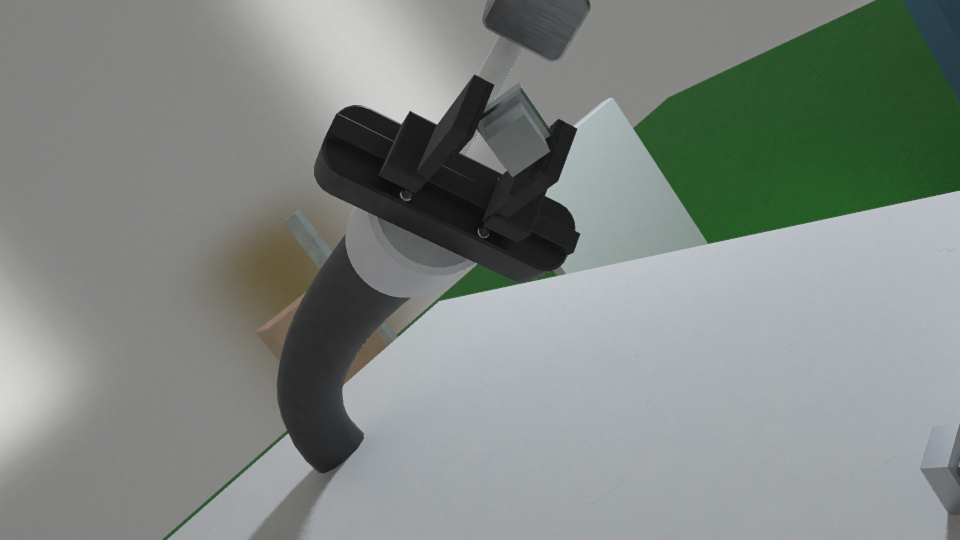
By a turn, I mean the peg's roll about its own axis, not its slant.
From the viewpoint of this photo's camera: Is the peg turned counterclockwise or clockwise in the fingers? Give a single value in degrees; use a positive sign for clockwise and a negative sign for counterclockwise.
27
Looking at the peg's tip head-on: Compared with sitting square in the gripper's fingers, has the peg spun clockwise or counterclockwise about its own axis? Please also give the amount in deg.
clockwise, 27°
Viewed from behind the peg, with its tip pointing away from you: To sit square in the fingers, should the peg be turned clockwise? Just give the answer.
yes
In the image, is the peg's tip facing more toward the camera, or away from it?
toward
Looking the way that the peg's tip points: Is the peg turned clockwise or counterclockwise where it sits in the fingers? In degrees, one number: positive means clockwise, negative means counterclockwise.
-27
